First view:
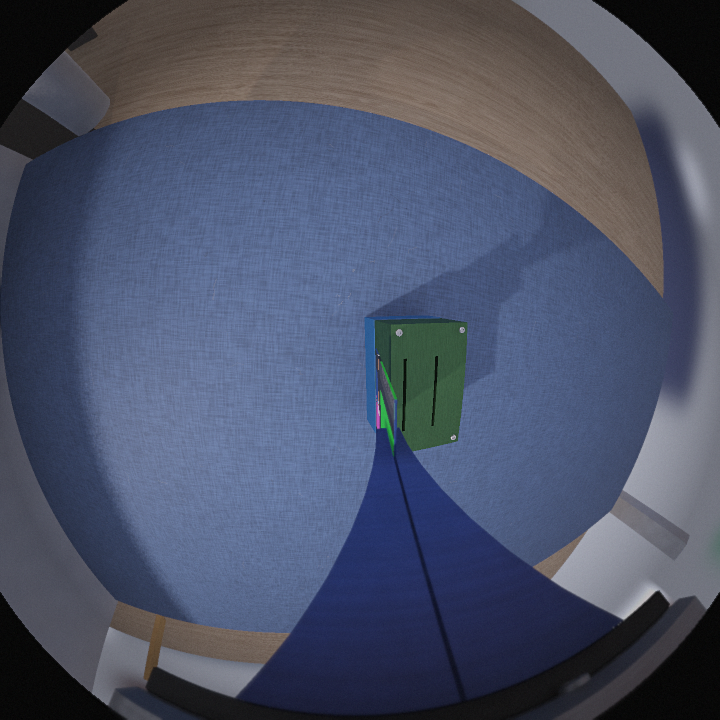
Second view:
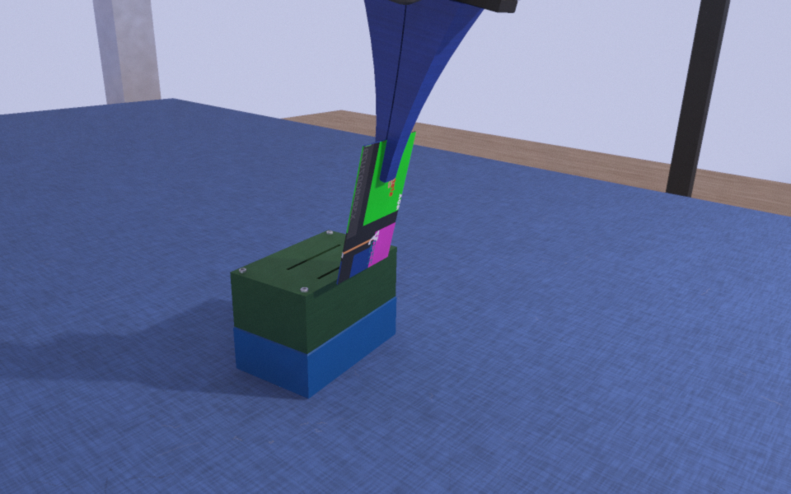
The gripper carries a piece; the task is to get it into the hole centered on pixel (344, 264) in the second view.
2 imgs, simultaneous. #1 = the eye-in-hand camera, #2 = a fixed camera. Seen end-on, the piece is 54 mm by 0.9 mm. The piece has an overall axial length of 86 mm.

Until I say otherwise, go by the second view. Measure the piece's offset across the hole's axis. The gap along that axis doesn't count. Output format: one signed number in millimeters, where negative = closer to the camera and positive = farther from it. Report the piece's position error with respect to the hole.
-21.2

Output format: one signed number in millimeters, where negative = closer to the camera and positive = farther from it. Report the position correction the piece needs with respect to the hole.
21.2

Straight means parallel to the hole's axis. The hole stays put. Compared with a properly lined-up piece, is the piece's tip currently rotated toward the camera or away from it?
The tip is rotated 7° away from the camera.

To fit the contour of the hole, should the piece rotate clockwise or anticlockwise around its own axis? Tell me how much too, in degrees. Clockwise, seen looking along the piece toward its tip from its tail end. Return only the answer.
0°

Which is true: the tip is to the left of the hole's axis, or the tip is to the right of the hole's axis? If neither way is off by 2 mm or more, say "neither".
Right

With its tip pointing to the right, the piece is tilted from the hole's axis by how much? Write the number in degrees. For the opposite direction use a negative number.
-10

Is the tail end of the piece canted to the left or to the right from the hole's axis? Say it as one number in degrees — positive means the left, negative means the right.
-10
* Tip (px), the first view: (376, 389)
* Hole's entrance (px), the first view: (404, 396)
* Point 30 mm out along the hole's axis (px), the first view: (422, 413)
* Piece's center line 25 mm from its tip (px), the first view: (380, 403)
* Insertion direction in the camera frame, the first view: [-0.23, -0.22, 0.95]
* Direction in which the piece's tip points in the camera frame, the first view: [-0.02, -0.23, 0.97]
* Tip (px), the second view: (363, 269)
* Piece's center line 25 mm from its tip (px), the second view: (370, 234)
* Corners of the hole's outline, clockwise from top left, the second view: (316, 278), (367, 251), (370, 252), (319, 279)
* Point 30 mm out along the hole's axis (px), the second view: (344, 221)
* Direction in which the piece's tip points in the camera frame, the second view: [-0.20, 0.87, 0.45]
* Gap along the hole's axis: 5.4 mm
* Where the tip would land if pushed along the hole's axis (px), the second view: (363, 277)
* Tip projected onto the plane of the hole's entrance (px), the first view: (374, 386)

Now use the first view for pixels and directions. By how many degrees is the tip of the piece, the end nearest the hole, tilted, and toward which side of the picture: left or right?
12° to the right

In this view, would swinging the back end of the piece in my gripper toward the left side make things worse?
Yes

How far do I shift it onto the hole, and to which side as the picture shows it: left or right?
22.4 mm to the right
